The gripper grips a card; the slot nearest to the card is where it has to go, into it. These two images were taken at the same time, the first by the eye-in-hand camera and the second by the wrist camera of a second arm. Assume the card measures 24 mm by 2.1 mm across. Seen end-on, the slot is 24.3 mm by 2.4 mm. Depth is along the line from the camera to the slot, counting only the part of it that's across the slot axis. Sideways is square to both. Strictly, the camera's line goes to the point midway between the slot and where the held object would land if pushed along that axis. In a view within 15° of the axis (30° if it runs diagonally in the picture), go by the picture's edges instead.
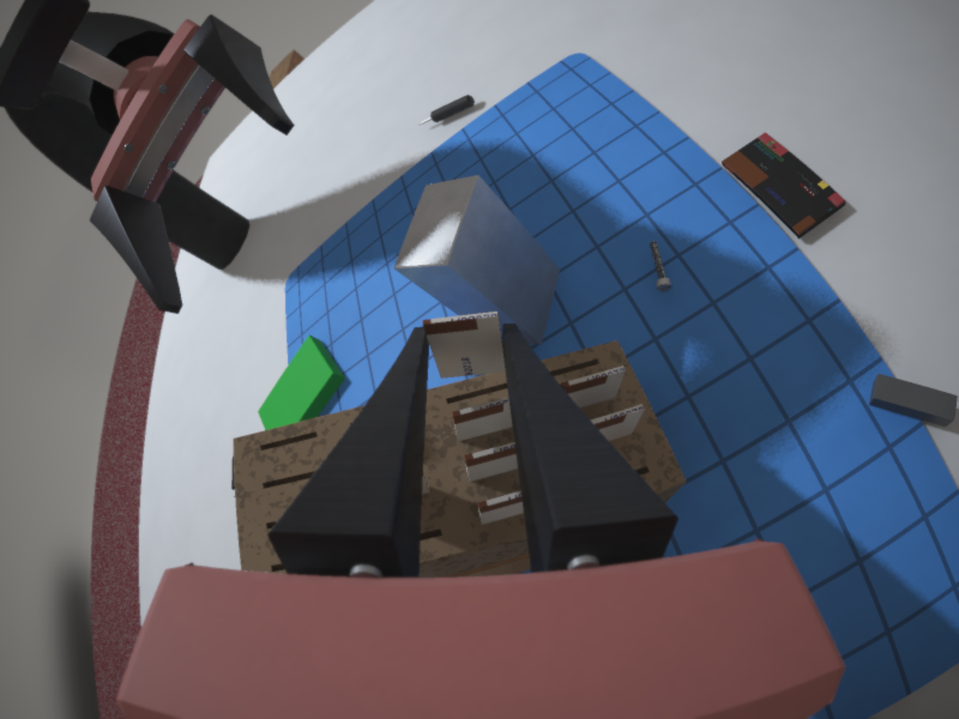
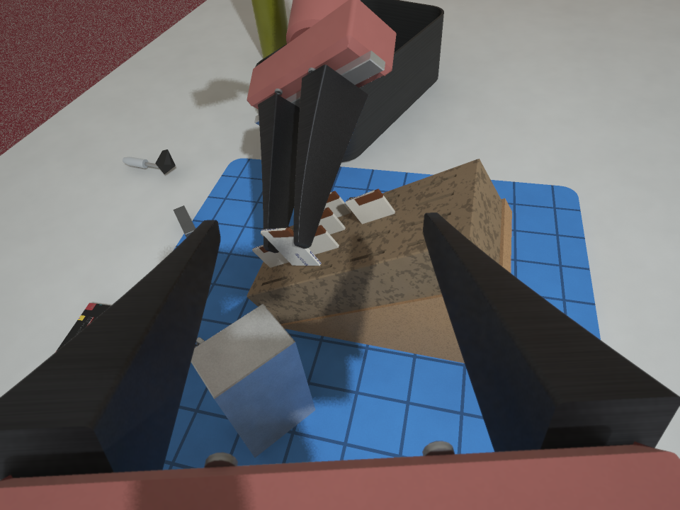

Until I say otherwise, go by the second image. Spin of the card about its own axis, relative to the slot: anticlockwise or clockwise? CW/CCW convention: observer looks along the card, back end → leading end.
clockwise

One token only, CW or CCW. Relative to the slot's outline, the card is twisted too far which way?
CW

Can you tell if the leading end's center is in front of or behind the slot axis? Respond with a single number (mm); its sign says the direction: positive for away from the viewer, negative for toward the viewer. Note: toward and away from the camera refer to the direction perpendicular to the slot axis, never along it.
-3

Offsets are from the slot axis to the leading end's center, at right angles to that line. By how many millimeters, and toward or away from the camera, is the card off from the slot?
3 mm toward the camera.

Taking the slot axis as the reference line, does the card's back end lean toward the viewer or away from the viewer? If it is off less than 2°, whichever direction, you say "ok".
toward
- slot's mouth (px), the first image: [477, 393]
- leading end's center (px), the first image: [473, 373]
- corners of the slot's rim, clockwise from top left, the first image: [445, 398], [507, 382], [509, 388], [447, 404]
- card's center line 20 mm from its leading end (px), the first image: [465, 340]
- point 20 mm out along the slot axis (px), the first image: [474, 364]
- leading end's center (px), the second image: [306, 264]
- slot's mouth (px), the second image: [316, 269]
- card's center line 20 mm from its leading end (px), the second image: [287, 243]
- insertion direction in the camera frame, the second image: [0.57, 0.64, 0.52]
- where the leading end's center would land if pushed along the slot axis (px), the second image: [315, 273]
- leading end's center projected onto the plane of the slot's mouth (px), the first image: [474, 385]

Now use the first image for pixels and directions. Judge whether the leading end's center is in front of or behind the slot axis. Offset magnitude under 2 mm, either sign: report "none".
behind

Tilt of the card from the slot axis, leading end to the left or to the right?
right

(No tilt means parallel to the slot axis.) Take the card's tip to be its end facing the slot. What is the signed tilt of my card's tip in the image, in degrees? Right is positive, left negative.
4.2°

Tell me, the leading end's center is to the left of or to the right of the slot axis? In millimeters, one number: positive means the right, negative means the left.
-1
